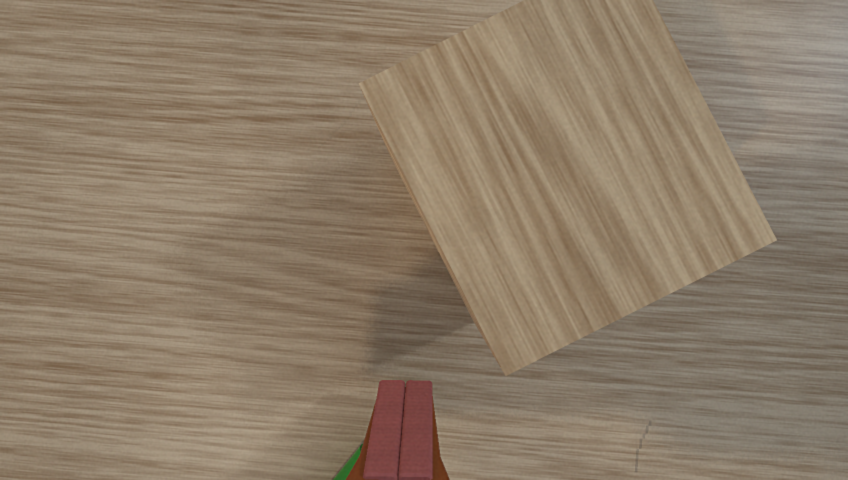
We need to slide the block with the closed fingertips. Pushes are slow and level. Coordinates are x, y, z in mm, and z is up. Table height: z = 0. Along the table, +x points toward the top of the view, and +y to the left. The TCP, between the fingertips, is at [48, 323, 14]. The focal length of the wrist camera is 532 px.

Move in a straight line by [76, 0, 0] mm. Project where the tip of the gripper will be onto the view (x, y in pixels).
[404, 126]

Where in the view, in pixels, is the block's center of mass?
[530, 184]

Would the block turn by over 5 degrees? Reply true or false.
true
